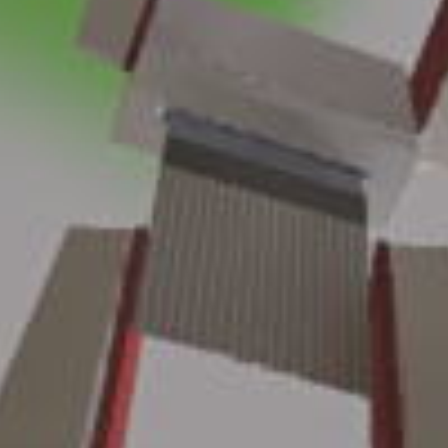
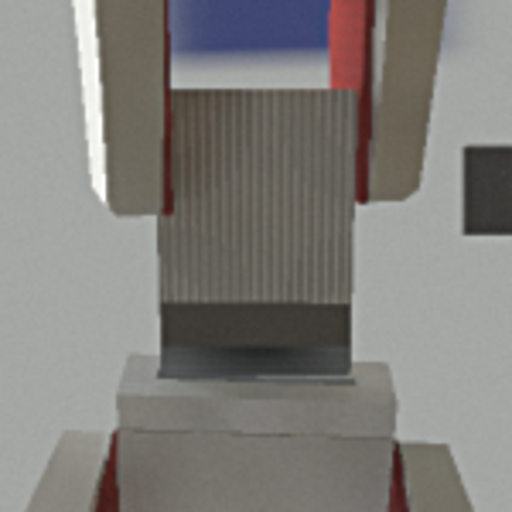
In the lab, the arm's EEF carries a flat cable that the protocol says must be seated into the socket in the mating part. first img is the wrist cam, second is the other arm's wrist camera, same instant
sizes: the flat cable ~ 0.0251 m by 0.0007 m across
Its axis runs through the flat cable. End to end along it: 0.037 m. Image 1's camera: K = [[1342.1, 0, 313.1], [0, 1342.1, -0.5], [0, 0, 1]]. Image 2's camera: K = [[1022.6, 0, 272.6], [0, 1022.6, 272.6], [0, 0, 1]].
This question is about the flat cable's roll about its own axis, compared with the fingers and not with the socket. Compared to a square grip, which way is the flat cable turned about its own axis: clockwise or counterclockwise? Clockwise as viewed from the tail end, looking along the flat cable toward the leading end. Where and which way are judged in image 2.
clockwise

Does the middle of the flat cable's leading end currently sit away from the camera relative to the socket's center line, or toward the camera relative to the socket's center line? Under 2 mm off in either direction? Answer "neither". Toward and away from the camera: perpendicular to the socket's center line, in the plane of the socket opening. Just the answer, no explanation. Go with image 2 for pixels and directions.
neither

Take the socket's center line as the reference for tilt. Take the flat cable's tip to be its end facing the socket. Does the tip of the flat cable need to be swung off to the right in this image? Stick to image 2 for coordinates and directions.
No.

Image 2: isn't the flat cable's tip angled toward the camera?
yes

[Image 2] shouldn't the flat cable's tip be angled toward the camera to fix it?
no

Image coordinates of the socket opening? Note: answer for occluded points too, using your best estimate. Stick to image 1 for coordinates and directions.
(265, 146)

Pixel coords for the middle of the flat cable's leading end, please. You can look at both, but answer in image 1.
(267, 148)

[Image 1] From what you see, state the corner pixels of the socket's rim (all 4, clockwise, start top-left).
(164, 105), (369, 173), (363, 187), (159, 119)

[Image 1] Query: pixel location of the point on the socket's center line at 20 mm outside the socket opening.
(260, 231)

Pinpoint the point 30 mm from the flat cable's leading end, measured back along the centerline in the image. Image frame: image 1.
(258, 313)

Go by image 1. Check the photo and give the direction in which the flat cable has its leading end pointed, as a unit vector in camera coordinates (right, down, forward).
[0.00, -0.46, 0.89]

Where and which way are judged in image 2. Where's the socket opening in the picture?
(258, 377)

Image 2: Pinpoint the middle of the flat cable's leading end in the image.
(256, 374)

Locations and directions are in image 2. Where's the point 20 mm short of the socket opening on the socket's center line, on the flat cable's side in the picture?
(263, 236)

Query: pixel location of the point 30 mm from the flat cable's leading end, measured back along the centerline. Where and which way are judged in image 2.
(255, 149)

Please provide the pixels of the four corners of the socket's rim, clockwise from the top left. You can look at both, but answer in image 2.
(159, 370), (356, 377), (357, 384), (158, 377)

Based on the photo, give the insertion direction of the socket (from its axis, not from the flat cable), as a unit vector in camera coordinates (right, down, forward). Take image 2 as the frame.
[-0.04, 0.93, 0.37]

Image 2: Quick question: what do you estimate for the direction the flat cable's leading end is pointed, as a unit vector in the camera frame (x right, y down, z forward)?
[0.00, 0.96, 0.27]

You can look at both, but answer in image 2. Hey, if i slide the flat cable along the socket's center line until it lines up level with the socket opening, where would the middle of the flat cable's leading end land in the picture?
(255, 378)

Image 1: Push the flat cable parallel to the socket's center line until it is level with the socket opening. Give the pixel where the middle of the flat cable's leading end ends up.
(267, 146)
